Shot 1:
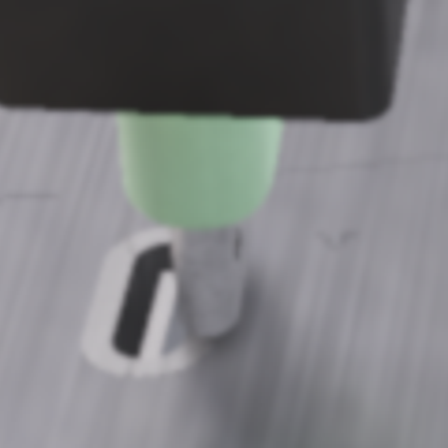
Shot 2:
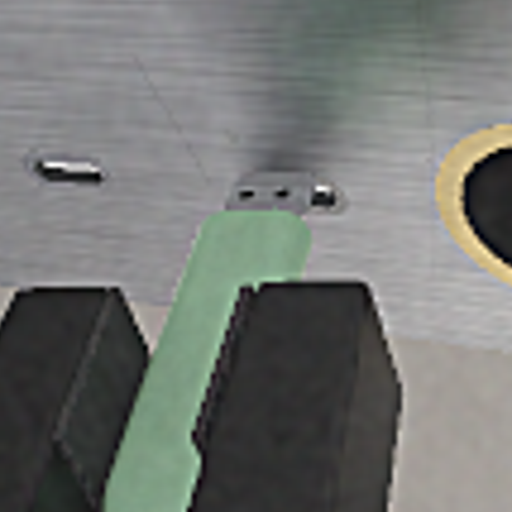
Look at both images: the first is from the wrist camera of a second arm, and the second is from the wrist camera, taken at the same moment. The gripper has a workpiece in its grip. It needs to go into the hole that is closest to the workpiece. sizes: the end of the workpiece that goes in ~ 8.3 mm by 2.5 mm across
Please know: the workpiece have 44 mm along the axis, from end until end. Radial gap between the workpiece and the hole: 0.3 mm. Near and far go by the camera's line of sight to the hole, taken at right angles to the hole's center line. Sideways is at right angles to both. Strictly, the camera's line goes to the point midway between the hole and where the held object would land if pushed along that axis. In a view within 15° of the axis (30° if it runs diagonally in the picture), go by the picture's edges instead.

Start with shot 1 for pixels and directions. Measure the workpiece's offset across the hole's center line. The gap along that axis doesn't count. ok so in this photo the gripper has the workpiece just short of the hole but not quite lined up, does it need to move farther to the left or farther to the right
farther to the left
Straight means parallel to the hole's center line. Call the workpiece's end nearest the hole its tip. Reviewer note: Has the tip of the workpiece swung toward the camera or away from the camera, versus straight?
The tip has swung 10° away from the camera.
